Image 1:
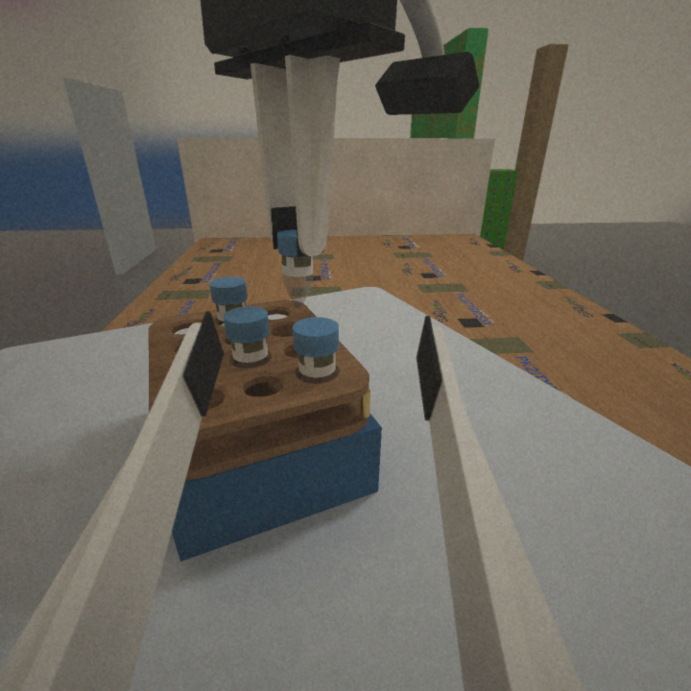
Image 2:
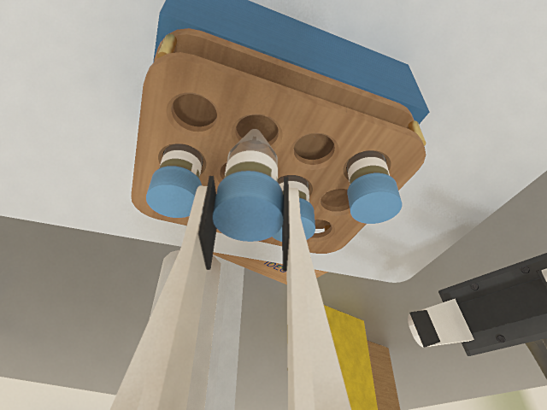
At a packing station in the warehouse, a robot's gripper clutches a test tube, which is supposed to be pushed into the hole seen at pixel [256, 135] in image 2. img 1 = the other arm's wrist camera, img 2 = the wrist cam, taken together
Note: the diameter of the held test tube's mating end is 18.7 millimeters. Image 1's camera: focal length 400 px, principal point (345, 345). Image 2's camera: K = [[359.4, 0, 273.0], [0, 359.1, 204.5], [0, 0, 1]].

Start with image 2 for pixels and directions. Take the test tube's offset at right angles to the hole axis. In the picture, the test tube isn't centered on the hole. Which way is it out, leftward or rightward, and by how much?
Leftward, 1 mm
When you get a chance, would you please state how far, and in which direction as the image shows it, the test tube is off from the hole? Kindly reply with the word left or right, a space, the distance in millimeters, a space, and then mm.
left 1 mm
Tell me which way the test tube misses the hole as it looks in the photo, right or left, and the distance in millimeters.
Left, 1 millimeter
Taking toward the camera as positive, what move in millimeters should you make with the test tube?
-10 mm
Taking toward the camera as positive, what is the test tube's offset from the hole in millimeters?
10 mm
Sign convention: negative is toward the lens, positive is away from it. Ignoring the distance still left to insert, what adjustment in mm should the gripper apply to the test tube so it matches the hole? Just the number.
10
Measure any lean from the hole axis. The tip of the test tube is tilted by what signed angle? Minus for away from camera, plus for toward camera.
-2.5°
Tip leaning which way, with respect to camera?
Away from the camera.
